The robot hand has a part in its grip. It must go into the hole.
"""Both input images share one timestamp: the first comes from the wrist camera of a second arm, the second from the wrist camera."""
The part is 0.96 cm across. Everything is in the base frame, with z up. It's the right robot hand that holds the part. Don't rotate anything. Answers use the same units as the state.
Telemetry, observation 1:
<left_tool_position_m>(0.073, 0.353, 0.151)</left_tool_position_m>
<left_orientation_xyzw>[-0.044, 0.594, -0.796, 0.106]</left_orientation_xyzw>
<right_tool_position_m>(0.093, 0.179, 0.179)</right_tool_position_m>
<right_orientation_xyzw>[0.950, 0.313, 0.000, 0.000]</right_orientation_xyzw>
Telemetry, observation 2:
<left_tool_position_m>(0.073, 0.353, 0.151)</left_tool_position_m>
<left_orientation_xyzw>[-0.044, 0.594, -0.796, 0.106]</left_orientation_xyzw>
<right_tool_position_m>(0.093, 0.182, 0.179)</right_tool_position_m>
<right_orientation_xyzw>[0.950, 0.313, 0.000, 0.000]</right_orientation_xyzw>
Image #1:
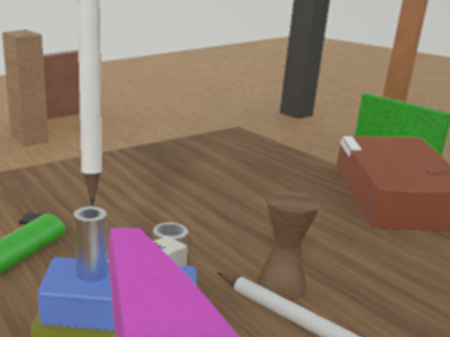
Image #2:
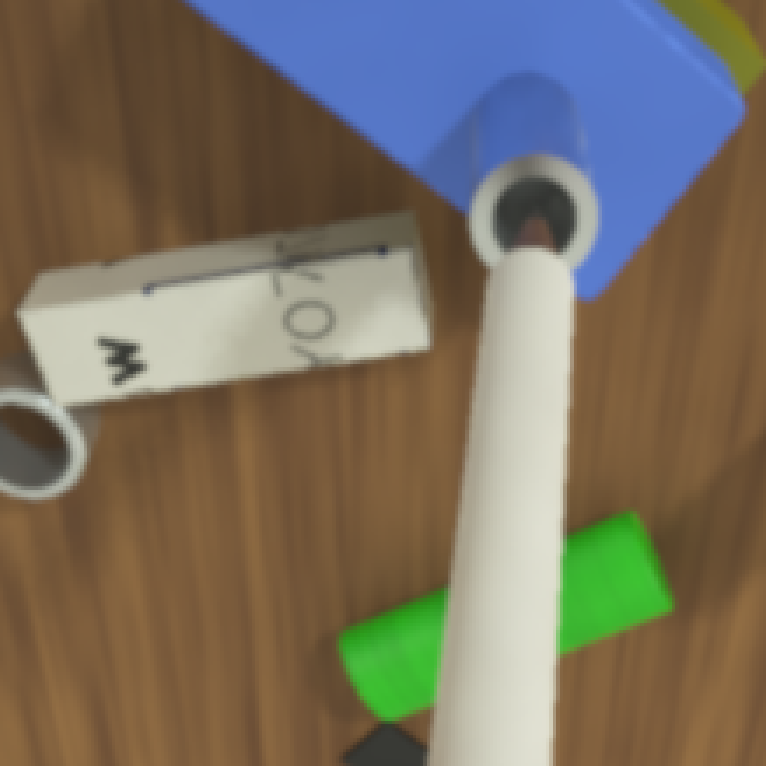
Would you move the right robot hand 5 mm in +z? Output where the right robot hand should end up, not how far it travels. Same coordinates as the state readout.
(0.093, 0.182, 0.184)
